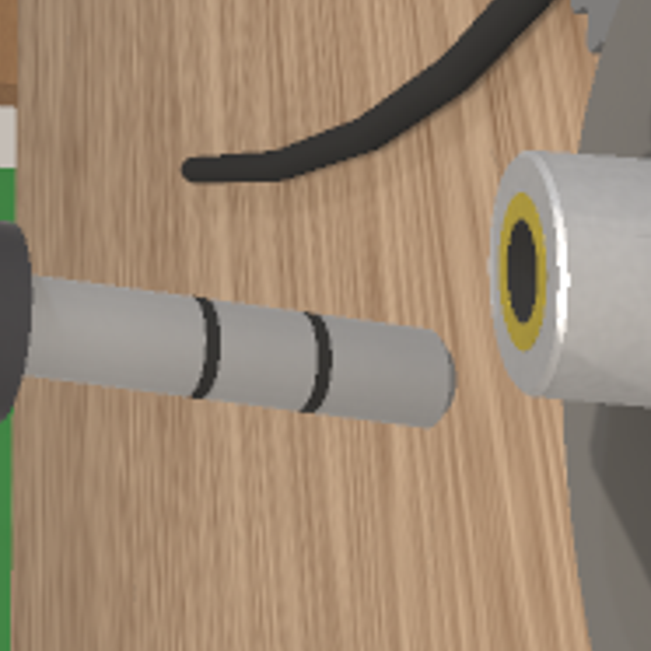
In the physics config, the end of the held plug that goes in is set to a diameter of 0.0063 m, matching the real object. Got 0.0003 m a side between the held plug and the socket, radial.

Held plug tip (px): (439, 380)
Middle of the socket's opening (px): (522, 271)
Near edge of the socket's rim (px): (538, 271)
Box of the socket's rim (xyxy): [506, 218, 538, 323]
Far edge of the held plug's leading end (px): (423, 377)
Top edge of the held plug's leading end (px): (440, 345)
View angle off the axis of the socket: 73°
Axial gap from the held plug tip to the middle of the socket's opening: 5.8 mm
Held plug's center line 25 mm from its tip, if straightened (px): (59, 346)
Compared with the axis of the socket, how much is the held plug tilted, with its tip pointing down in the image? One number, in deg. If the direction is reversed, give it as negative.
3
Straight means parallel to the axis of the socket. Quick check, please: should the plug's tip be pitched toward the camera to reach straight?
Yes
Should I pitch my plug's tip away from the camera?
No.
